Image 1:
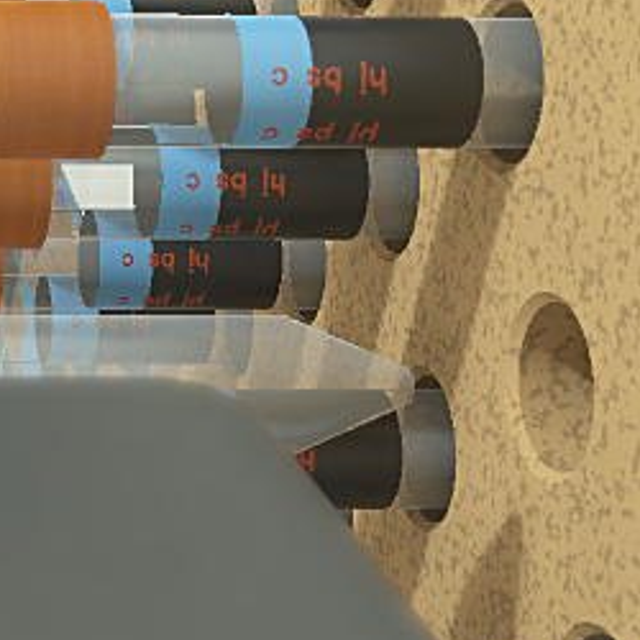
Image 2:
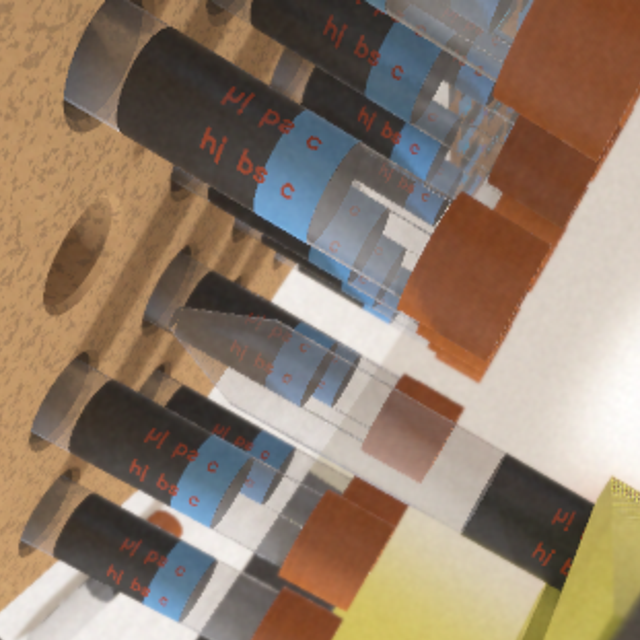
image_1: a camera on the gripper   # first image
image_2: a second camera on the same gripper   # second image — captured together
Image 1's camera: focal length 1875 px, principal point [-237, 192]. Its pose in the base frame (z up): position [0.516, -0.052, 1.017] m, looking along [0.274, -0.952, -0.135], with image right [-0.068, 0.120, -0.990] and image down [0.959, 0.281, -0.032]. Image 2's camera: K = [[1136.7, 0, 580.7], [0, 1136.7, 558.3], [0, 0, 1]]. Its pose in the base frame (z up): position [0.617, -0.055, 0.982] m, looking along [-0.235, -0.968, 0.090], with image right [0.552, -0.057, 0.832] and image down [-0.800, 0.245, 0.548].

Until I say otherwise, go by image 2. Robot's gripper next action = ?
Move the grasped workpiece 1.1 mm up in the image and 1.4 mm away from the camera. Then slide it straight in.

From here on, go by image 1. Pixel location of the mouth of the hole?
[547, 386]

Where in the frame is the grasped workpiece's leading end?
[407, 385]

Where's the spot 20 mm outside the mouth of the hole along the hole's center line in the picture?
[341, 387]

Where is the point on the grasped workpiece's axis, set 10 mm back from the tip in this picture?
[303, 385]

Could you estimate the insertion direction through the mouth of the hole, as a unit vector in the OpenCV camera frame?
[1.00, 0.00, 0.05]

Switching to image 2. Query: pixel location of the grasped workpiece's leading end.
[175, 317]

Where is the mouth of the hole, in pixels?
[84, 256]

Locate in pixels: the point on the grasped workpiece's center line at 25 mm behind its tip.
[340, 412]

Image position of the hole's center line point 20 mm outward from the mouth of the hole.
[219, 333]

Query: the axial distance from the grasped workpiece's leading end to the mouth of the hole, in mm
14.3 mm

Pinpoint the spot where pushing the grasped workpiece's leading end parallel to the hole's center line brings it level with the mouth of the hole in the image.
[76, 261]

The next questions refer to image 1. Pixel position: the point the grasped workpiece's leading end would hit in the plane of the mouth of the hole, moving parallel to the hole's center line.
[555, 385]

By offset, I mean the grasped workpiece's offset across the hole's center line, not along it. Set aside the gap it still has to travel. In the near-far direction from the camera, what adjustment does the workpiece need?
Move it farther from the camera.

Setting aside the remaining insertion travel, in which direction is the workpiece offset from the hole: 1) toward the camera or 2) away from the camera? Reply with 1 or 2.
1
